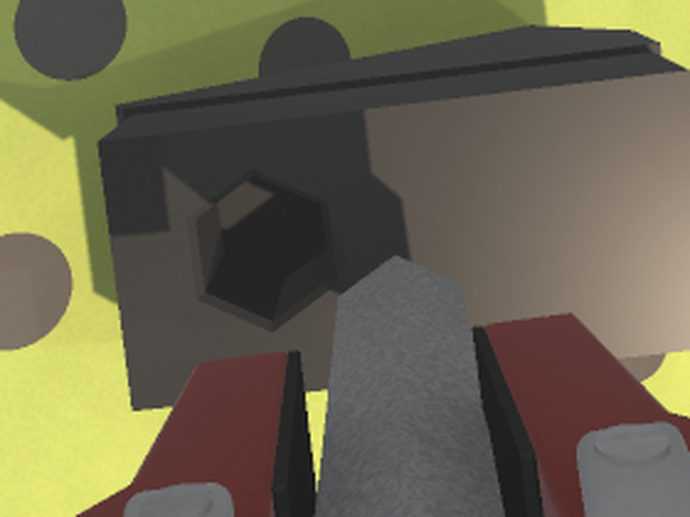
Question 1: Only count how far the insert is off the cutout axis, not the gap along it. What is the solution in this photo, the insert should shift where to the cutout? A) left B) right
A
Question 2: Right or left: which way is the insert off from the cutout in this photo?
It's off to the right.
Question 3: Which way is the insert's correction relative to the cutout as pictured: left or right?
Left
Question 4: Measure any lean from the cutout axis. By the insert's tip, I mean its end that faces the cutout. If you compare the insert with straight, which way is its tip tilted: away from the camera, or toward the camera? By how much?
Toward the camera, 2 degrees
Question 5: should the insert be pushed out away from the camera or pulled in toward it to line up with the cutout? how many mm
pulled in toward the camera, 1 mm
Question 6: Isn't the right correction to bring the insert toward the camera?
Yes
